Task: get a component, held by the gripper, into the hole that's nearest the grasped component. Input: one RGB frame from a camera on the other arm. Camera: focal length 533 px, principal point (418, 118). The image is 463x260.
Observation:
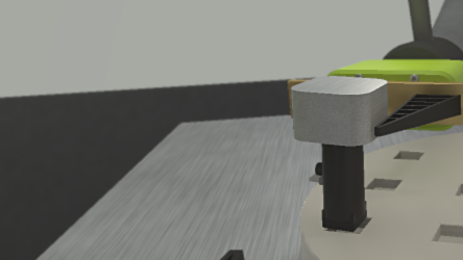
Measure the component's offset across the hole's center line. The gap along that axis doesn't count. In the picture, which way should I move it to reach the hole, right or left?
right

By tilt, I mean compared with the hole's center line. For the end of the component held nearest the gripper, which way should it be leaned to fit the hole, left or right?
left

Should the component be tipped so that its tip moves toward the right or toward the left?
Its tip should move toward the right.

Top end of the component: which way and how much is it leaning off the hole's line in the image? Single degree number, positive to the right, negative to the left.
2°
